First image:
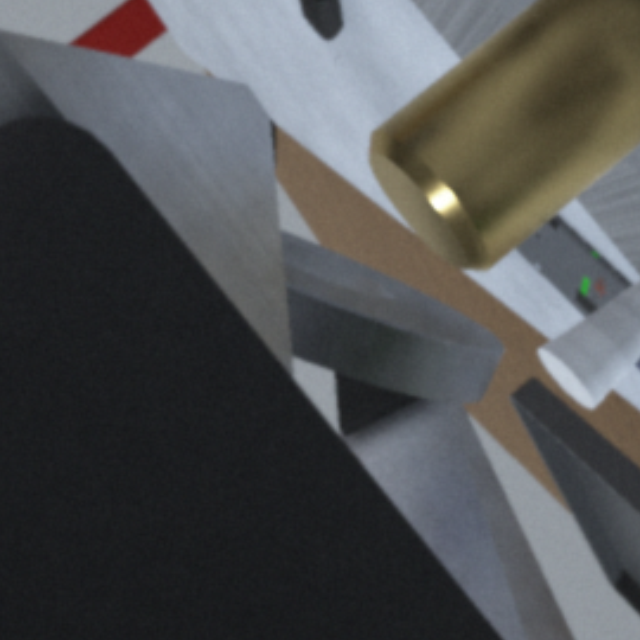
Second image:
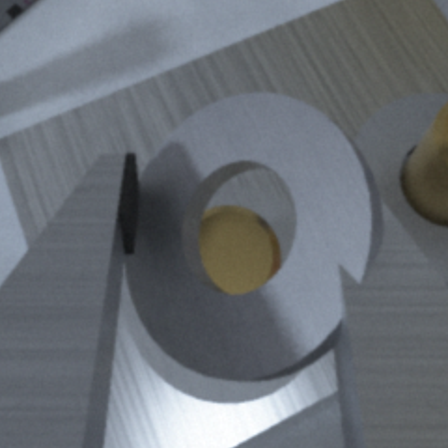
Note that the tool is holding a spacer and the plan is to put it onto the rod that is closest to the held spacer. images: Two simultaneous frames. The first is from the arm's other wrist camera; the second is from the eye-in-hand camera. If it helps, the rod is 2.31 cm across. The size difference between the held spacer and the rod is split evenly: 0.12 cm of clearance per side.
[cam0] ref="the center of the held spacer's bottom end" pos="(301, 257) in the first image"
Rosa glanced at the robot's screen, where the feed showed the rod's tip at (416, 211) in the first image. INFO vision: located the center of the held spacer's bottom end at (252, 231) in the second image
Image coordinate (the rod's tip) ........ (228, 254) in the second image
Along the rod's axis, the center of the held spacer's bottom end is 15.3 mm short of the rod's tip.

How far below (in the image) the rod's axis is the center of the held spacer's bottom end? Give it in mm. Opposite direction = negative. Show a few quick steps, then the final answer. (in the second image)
Leading end at (252, 231), rod at (228, 254)
Gap along the axis ≈ 15.3 mm
Pushed straight on, it lands at (250, 249)
Its miss has a component of 4.9 px up in the image
Scale that way ≈ 4.68 px/mm
Offset = 4.9 / 4.68 = 1.0 mm
Final answer: -1.0

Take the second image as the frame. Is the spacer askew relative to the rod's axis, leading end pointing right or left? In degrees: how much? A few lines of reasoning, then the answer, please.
Leading end at (252, 231)
10 mm back along its center line: (227, 221)
If it were straight, that would be at (254, 218)
The difference has a component of 27.0 px left
At about 5.31 px/mm, that's 27.0 / 5.31 = 5.1 mm
Its rear end leans asin(5.1 / 10) = 31° that way, so its leading end points right
Final answer: right, 31°

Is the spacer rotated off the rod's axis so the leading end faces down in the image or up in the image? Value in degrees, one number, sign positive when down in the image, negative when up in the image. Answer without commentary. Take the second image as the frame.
-1

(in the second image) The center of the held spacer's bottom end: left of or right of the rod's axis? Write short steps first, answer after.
Leading end at (252, 231), rod at (228, 254)
Gap along the axis ≈ 15.3 mm
Pushed straight on, it lands at (250, 249)
Its miss has a component of 21.8 px right
Scale that way ≈ 4.61 px/mm
Offset = 21.8 / 4.61 = 4.7 mm
Final answer: right
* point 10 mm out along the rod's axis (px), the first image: (356, 260)
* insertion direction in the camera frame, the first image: [0.78, -0.62, 0.09]
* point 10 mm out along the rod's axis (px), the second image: (228, 243)
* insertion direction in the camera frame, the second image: [0.00, 0.49, 0.87]
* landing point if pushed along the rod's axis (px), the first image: (394, 181)

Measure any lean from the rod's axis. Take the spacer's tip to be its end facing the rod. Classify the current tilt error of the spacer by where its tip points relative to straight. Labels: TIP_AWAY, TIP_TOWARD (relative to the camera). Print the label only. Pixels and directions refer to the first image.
TIP_TOWARD

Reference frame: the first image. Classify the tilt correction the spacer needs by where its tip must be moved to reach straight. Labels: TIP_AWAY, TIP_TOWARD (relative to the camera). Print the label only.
TIP_AWAY
